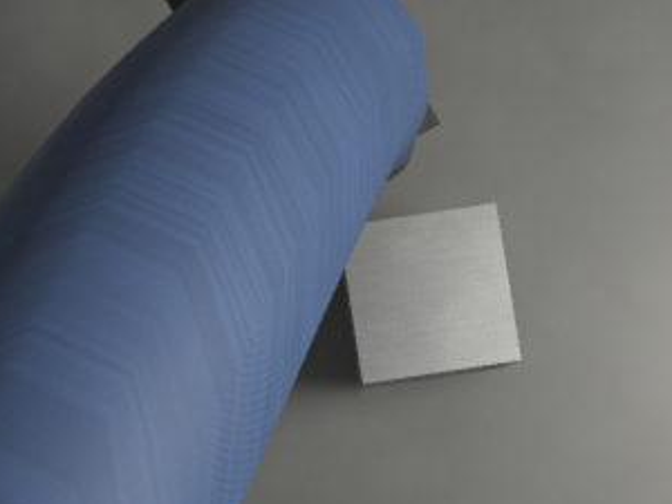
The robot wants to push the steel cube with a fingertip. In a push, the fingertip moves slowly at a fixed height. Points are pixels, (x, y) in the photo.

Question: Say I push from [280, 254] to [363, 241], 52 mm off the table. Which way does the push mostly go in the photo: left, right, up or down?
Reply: right

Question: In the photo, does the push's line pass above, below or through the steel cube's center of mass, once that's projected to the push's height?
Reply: Above it

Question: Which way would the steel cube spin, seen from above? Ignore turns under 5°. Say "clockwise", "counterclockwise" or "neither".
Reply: clockwise
